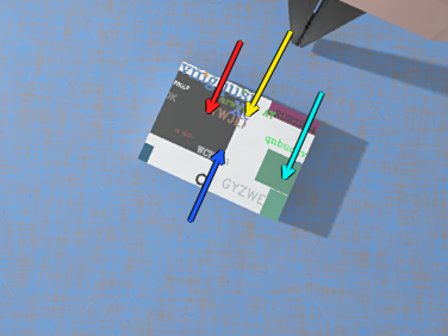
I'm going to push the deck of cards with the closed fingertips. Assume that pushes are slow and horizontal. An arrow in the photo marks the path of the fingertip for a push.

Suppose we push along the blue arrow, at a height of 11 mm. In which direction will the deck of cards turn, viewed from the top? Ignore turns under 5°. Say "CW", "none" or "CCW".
none
